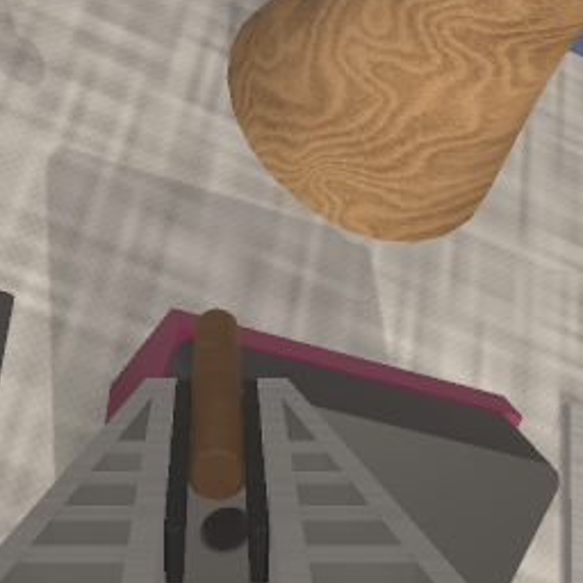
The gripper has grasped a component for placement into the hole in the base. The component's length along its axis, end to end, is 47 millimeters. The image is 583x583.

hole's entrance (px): (226, 530)
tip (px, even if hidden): (216, 328)
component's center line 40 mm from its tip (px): (216, 449)
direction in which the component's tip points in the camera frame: [0.00, -0.34, 0.94]
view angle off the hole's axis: 35.6°
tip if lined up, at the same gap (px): (231, 543)
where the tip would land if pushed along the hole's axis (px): (212, 319)
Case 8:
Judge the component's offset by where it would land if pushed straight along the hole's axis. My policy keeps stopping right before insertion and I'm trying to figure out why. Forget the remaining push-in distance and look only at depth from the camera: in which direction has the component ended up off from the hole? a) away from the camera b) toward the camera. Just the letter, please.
b
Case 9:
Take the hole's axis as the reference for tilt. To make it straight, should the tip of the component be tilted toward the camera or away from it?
The tip should be tilted 4.8° toward the camera.
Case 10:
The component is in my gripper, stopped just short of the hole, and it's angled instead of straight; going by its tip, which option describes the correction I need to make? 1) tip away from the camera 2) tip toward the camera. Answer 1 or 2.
2
